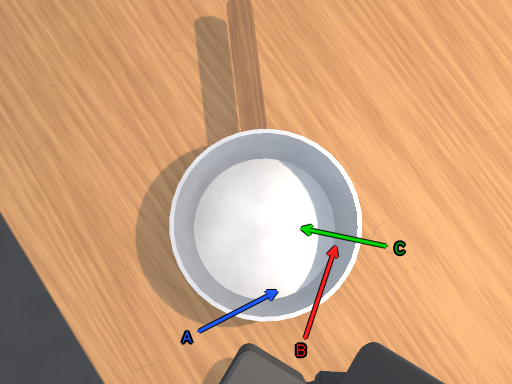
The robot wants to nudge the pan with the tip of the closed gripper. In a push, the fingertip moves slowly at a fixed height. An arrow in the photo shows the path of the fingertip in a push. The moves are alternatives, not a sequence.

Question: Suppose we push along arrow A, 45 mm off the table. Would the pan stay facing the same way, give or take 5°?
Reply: No

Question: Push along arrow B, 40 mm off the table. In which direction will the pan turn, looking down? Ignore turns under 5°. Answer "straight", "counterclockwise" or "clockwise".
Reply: counterclockwise

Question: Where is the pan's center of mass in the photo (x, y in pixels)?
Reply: (263, 218)
